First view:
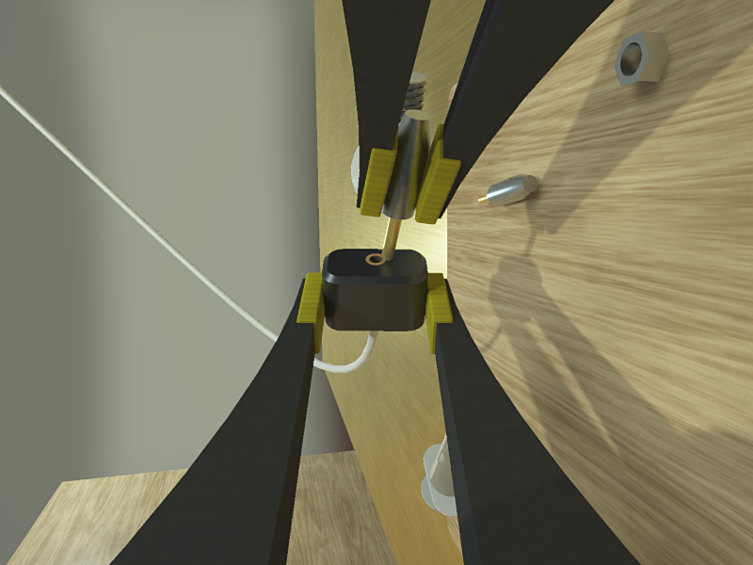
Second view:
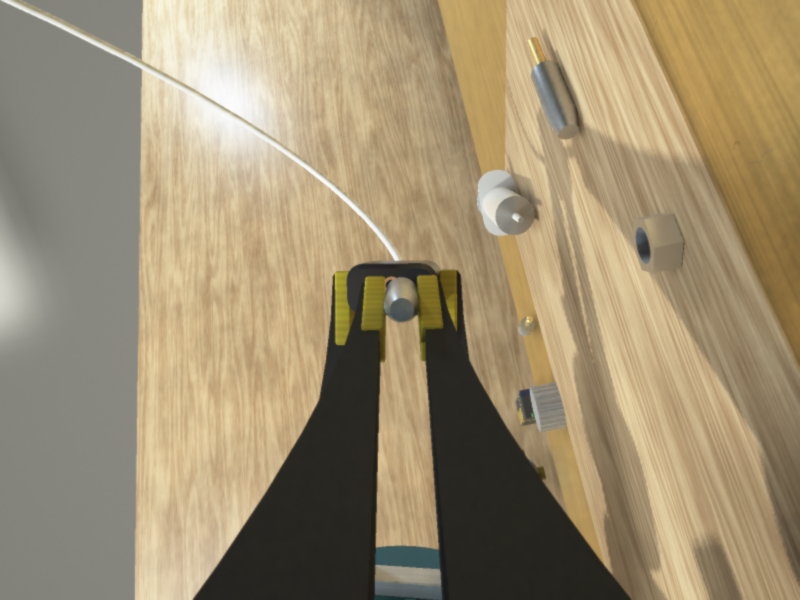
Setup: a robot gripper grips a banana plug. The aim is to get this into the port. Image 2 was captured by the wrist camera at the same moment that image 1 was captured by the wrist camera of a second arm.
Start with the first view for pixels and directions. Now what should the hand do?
Swing the banana plug's rear end 8.9 degrees to the left and 2.7 degrees further from the camera, pivoting on its leading end. Shift the banana plug 3.6 mm to the left. Then push it straight in.
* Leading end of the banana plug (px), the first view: (387, 257)
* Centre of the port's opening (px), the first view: (375, 259)
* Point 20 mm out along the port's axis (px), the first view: (375, 203)
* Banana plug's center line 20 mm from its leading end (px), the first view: (398, 204)
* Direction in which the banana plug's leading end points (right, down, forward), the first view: [-0.15, 0.77, 0.62]
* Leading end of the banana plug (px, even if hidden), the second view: (401, 284)
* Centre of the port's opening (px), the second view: (391, 285)
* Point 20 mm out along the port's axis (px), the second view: (381, 291)
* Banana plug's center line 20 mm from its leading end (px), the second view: (401, 293)
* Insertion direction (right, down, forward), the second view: [0.16, -0.11, 0.98]
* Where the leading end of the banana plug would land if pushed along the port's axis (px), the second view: (401, 284)
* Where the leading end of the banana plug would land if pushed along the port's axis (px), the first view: (387, 258)
